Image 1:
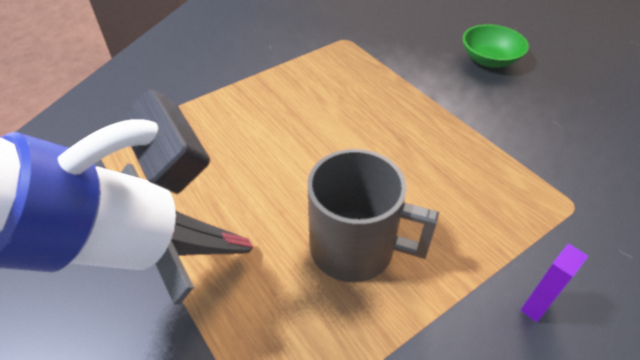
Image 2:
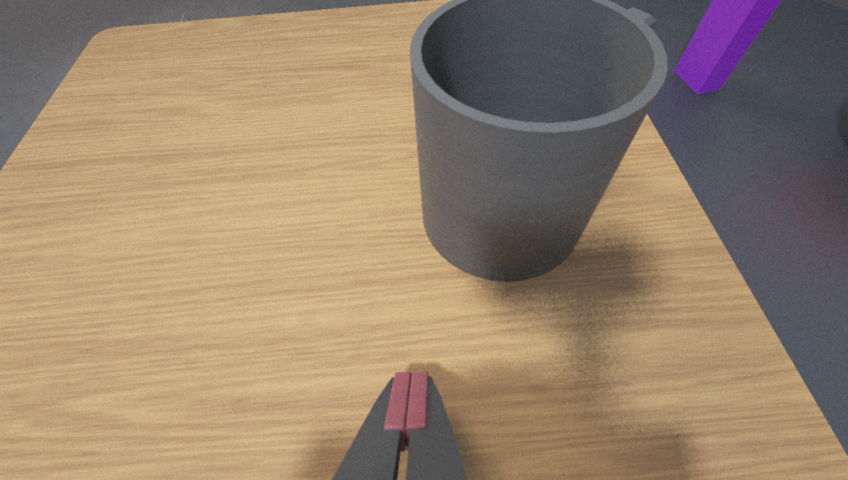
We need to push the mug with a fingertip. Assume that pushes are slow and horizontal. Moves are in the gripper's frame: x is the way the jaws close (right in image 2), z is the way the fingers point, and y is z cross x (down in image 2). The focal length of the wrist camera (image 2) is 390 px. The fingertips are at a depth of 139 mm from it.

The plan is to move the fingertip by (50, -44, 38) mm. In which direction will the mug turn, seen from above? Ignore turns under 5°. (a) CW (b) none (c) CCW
c

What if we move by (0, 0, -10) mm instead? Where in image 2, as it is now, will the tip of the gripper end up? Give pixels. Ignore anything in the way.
(410, 396)
